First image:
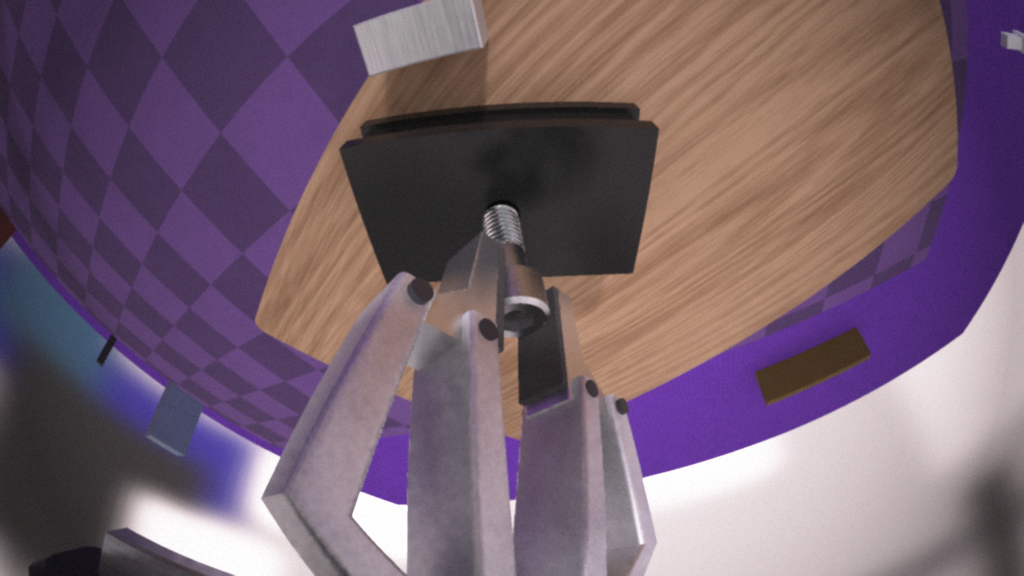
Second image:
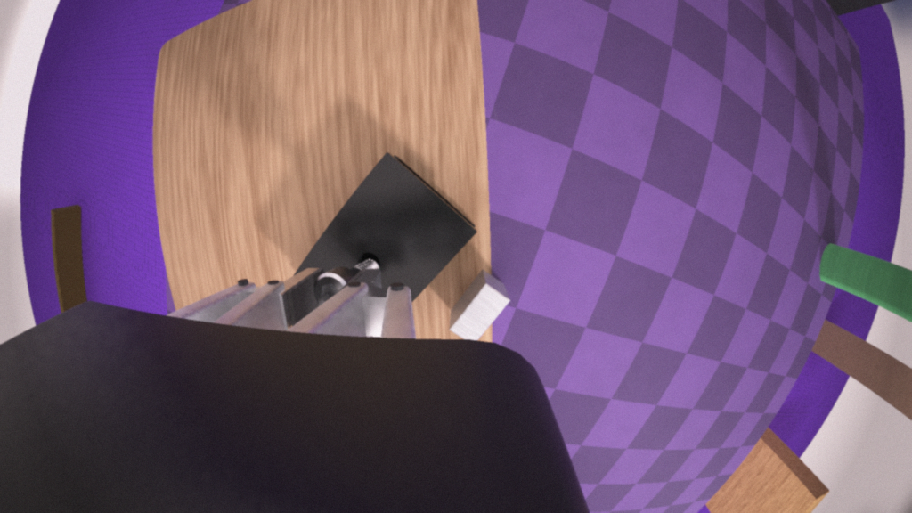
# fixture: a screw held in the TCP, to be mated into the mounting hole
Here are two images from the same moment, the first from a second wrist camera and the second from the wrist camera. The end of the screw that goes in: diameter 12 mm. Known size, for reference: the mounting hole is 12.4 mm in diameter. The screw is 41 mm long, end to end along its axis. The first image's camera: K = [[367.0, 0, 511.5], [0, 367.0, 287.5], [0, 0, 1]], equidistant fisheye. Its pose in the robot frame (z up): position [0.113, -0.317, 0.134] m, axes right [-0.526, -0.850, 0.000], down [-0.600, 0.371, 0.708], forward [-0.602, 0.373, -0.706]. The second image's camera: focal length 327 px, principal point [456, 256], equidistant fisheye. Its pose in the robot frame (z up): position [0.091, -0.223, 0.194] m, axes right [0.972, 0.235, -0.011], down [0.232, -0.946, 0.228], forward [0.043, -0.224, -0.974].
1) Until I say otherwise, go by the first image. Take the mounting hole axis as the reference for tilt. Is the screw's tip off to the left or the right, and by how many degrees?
The left, 7°
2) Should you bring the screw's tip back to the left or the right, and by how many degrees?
The right, 7°
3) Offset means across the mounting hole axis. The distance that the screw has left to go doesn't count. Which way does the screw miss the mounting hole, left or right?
left
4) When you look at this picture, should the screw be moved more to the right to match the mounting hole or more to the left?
right
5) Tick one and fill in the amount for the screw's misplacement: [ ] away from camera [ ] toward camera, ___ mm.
Toward camera, 3.1 mm
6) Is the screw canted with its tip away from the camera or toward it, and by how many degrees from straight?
Tip toward the camera, 7°
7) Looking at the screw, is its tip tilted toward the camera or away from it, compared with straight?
toward
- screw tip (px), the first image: [500, 217]
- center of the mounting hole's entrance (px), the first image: [502, 215]
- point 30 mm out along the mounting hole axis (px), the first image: [500, 273]
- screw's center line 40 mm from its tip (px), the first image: [514, 319]
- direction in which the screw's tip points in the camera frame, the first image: [-0.11, -0.78, 0.61]
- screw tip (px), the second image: [370, 270]
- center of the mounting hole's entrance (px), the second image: [368, 263]
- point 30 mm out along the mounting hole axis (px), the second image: [351, 280]
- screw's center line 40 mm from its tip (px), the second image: [331, 294]
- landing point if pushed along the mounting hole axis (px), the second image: [373, 267]
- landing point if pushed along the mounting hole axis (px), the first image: [500, 207]
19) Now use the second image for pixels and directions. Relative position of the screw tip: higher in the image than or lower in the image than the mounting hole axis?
lower
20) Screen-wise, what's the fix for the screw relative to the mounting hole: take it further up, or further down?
Take it further up on the screen.
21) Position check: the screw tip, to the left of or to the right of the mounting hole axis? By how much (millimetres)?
right, 2.5 mm
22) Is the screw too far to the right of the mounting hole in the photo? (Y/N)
Y
